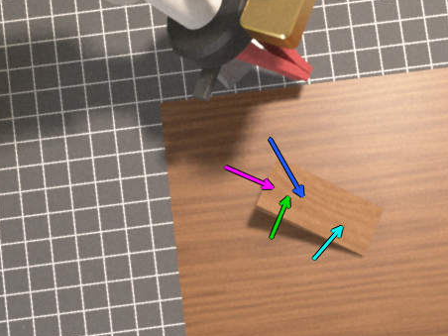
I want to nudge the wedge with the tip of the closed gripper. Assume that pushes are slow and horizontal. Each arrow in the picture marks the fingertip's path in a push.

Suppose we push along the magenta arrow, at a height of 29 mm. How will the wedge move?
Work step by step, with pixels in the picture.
The push goes from (226, 167) to (271, 187).
In the picture, it goes mostly right.
The center of mass is at (305, 201).
The push's line passes through the center of mass.
Pushing right, through the center of mass, slides it with almost no turn.
Answer: It slides along with almost no turn.
